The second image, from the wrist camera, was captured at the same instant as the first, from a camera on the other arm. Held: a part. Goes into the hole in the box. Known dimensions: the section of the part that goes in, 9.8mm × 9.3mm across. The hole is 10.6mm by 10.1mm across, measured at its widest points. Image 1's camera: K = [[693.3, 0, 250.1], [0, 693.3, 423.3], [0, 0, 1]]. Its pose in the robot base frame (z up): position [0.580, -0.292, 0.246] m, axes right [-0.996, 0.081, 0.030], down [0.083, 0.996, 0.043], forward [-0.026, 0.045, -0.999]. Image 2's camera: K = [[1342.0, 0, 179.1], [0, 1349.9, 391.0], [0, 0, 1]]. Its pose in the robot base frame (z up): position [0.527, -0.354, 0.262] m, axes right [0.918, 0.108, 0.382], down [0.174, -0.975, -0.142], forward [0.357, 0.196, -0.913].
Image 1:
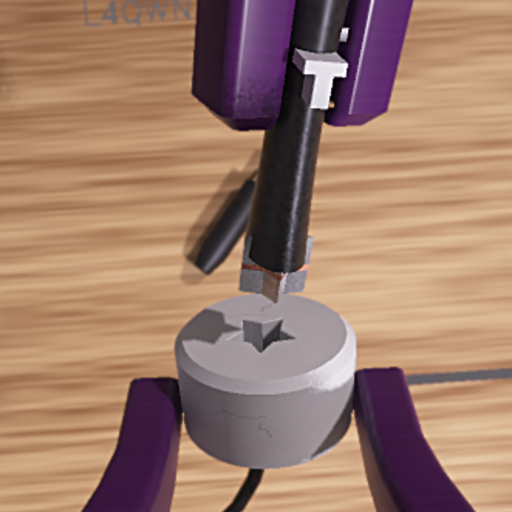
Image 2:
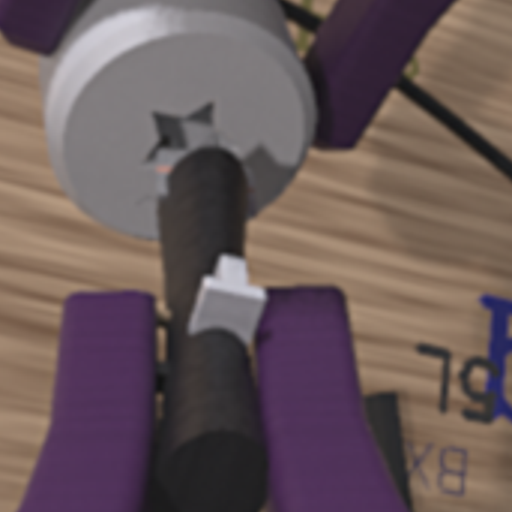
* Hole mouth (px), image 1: (261, 333)
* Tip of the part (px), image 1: (268, 286)
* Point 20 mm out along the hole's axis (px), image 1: (256, 210)
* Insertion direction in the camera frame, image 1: [0.05, 0.78, 0.63]
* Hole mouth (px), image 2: (189, 142)
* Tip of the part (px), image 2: (201, 173)
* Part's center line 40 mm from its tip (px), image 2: (208, 440)
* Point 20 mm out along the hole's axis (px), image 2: (219, 262)
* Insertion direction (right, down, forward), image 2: [-0.14, -0.70, 0.70]
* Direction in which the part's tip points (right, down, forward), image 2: [0.00, -0.64, 0.77]
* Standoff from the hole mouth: 9.5 mm
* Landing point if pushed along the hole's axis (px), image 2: (187, 119)
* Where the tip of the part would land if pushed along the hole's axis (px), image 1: (270, 341)
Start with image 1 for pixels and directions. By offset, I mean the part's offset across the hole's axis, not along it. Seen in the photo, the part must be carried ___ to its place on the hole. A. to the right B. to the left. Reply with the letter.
B
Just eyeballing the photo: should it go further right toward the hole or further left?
It should go further left.
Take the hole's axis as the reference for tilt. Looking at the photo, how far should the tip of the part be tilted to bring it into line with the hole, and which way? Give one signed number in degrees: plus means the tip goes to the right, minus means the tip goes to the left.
10°
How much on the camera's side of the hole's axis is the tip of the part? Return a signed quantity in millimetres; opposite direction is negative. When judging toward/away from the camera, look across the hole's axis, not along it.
2.6
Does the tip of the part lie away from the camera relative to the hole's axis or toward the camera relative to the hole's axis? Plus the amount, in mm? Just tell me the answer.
Toward, 2.6 mm
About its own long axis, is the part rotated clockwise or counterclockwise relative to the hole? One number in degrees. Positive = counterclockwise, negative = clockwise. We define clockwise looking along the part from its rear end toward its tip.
14
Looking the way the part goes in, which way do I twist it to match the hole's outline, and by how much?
Clockwise, 14°
